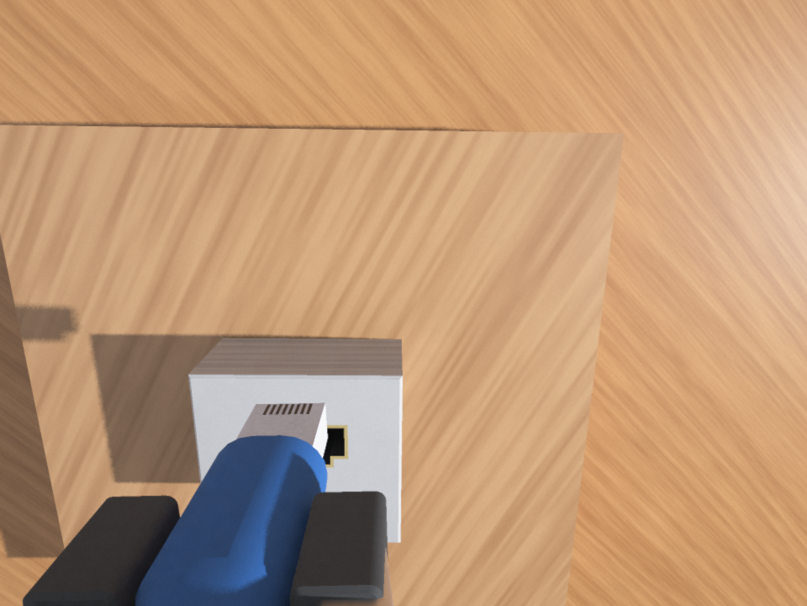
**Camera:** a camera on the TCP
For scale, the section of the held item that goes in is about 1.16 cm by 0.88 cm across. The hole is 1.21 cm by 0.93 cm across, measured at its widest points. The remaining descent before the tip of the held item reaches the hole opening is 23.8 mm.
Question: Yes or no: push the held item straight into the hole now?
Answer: No. Shift the held item 5.9 mm right and 17.6 mm away from the camera. Then slide it straight in.

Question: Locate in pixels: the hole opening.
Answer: (317, 442)

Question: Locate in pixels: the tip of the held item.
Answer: (292, 420)

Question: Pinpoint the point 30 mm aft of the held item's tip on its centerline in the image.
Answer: (240, 551)

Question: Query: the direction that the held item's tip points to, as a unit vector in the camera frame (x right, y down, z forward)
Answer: [-0.01, -0.28, 0.96]

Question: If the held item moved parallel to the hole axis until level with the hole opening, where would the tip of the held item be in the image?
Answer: (314, 365)

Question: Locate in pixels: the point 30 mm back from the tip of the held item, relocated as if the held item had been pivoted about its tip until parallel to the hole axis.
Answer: (240, 551)

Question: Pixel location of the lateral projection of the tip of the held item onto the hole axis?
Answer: (297, 513)
